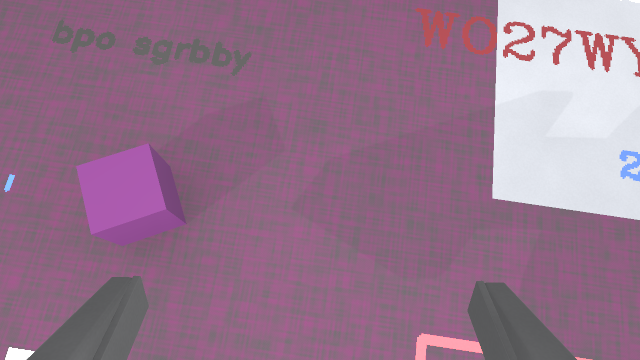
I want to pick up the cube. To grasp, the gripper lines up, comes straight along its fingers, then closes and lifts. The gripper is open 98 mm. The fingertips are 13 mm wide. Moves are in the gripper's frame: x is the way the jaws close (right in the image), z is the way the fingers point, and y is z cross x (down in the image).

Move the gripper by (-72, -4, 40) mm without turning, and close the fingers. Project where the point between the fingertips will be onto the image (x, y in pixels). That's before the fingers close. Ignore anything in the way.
(115, 199)

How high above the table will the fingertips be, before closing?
15 mm

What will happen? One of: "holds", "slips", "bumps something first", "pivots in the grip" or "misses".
holds

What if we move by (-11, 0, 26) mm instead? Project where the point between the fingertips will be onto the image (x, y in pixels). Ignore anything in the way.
(279, 237)

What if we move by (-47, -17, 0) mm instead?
(141, 248)
